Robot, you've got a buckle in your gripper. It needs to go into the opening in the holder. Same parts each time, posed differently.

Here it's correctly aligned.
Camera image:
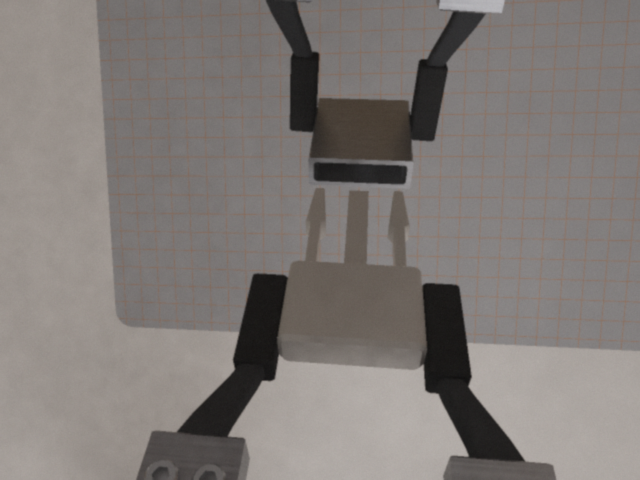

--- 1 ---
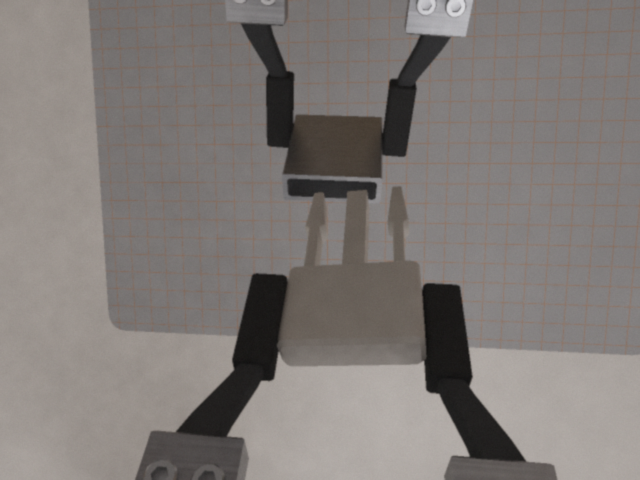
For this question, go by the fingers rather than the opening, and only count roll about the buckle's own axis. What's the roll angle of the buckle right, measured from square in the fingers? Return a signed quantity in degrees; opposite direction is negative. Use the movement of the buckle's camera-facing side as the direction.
-9
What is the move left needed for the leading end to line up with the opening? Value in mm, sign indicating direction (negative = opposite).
7.9
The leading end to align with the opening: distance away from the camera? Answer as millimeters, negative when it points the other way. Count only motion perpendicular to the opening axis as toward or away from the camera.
7.5
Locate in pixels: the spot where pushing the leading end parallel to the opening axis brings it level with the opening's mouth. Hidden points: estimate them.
[359, 171]
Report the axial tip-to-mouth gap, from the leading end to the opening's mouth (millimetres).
12.7

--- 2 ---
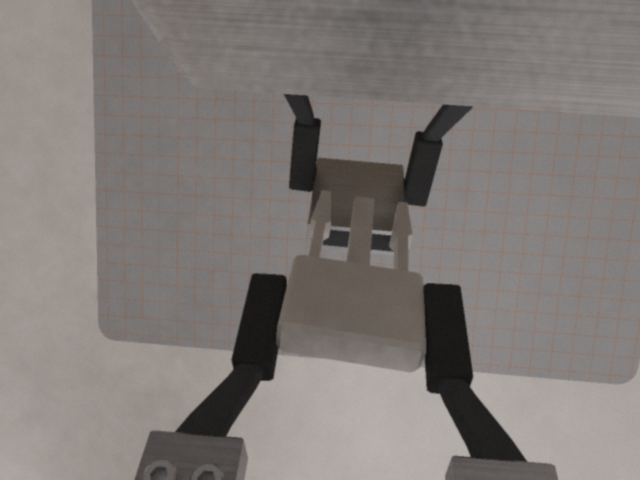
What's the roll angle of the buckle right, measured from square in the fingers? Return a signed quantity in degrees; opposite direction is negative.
6
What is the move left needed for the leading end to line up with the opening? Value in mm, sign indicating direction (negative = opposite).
1.7
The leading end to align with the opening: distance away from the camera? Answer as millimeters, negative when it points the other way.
16.9
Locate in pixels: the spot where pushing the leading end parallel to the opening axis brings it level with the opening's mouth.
[363, 197]
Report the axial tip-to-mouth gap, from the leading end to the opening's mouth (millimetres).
3.7

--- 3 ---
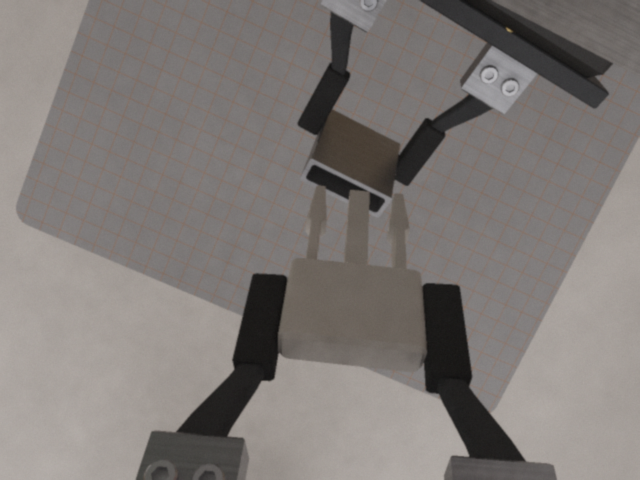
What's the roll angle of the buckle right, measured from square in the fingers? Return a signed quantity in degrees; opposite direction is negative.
4
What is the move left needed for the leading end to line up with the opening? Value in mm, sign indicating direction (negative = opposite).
4.5
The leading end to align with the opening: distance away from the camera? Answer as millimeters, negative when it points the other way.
16.4
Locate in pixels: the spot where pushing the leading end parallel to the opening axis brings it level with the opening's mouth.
[369, 151]
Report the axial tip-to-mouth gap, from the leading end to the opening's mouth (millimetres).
24.6

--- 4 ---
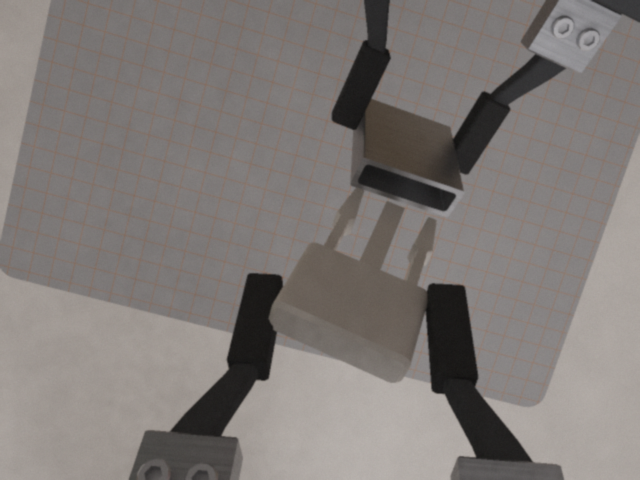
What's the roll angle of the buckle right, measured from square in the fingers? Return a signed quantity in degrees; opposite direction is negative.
14
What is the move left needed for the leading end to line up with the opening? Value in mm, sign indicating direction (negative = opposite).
-4.3
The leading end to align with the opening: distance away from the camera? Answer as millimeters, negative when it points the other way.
-5.1
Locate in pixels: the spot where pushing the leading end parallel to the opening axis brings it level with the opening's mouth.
[392, 204]
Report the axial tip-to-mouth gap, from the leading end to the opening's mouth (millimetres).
3.4

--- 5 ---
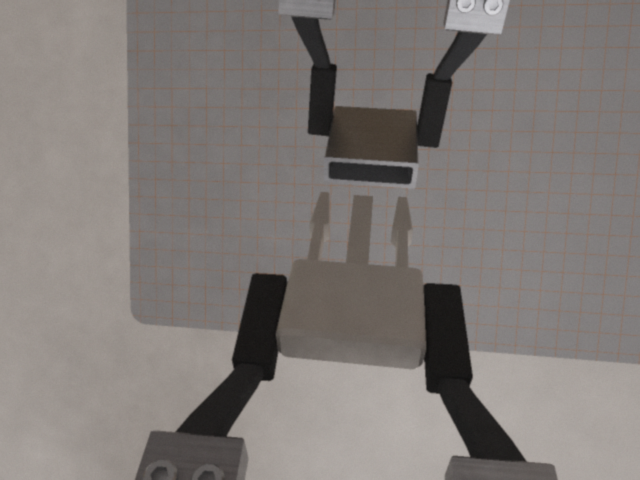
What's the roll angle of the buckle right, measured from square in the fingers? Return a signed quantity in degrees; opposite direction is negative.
0
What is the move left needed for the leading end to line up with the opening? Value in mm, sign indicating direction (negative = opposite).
-1.3
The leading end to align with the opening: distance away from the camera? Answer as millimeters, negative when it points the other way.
7.6
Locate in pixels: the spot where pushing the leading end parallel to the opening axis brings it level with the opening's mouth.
[367, 152]
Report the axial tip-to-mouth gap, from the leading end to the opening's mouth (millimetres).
26.1

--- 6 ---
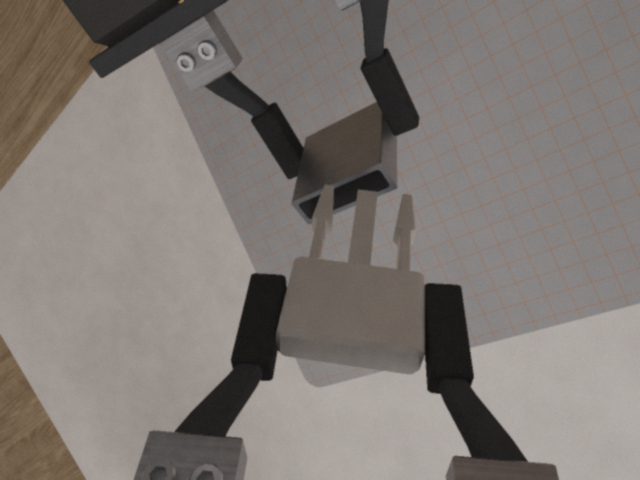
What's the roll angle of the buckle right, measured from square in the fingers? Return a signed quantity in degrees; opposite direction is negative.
3
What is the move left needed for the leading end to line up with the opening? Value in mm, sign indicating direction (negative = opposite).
6.7
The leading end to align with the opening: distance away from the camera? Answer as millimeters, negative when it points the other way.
3.0
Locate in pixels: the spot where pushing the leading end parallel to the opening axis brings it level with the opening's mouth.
[367, 189]
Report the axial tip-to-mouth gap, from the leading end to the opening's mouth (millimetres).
4.0

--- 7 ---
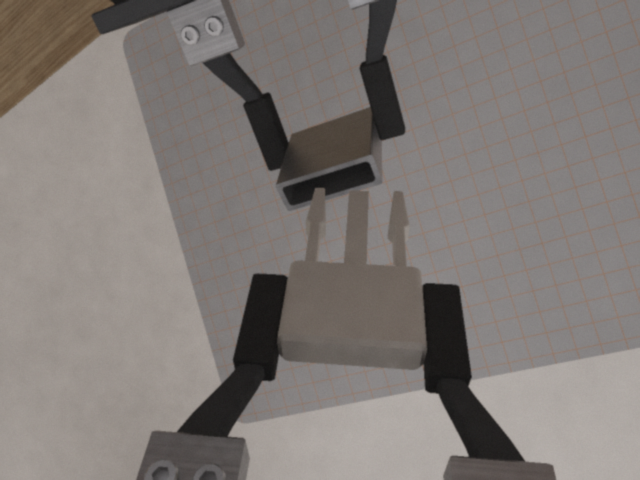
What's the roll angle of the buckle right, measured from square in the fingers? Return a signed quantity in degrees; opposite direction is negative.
0
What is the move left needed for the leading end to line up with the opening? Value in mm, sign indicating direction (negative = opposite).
8.9
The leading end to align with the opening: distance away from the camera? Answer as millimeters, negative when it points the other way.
1.1
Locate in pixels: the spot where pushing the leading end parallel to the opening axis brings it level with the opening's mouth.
[359, 184]
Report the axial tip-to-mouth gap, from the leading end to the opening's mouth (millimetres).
7.9
